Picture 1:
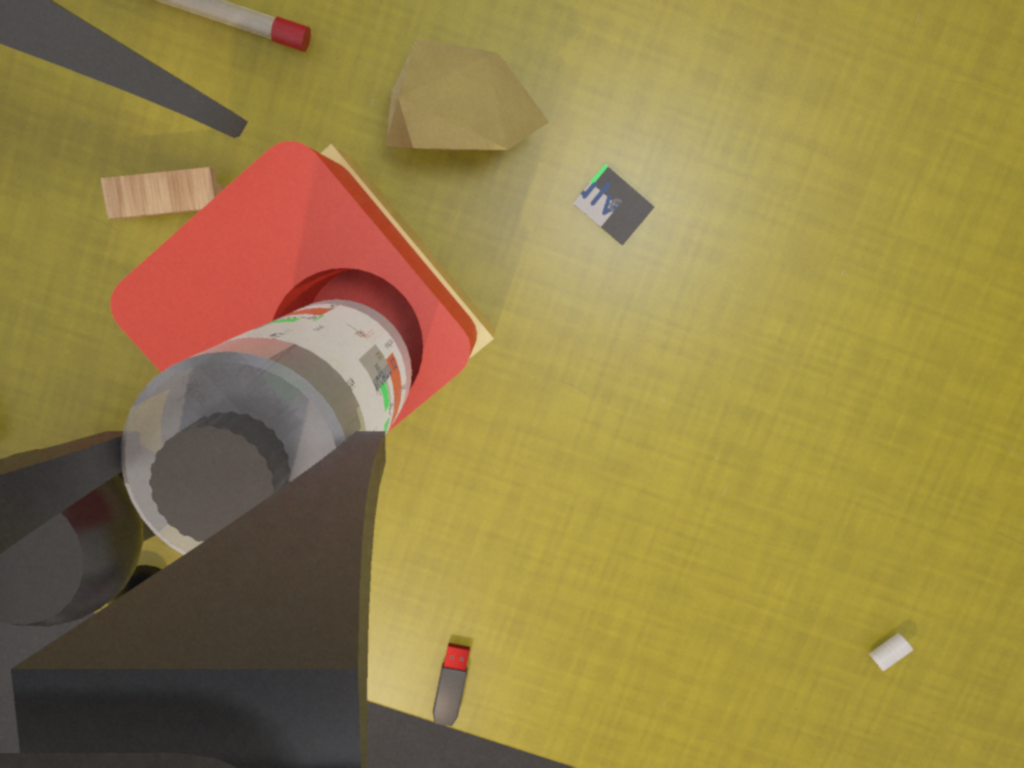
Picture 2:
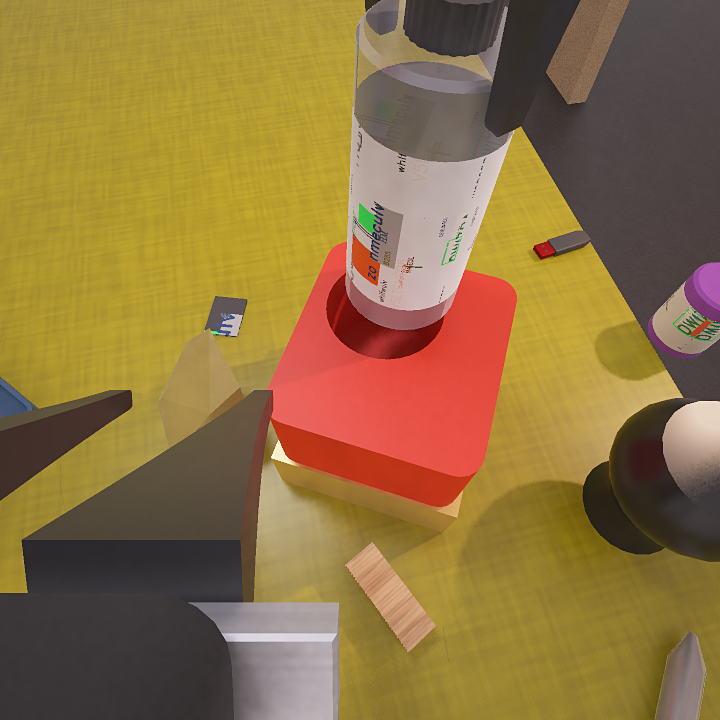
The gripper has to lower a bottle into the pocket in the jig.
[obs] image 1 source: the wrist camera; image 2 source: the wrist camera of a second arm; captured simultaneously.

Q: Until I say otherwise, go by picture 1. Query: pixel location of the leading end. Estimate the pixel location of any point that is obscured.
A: (341, 369)
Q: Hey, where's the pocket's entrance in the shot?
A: (346, 345)
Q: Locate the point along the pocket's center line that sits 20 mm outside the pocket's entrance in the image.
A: (334, 351)
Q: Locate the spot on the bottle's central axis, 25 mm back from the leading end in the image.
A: (324, 384)
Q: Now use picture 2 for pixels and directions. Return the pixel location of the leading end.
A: (399, 286)
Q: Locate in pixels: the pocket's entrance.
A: (385, 307)
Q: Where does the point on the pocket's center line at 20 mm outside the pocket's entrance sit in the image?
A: (387, 281)
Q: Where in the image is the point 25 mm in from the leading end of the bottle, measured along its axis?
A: (407, 249)
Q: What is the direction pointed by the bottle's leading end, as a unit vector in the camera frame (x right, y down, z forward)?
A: [-0.05, 0.50, 0.86]
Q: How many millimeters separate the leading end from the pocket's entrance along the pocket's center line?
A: 10.7 mm
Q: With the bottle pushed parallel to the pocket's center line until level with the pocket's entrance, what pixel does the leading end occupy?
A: (398, 300)
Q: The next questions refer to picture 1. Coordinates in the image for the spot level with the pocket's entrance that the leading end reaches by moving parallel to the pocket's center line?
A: (347, 365)
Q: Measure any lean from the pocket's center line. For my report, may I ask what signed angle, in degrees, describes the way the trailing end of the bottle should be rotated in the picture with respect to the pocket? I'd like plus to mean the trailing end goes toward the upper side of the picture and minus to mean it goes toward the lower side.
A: +3°
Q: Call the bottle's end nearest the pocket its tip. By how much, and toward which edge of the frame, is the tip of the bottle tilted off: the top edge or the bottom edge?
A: 3° toward the top edge
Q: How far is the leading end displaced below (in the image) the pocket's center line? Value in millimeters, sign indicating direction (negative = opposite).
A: 7.6
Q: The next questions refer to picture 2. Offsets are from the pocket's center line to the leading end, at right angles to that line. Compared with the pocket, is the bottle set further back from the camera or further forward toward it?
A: Further back
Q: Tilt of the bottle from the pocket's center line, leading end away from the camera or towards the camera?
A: Towards
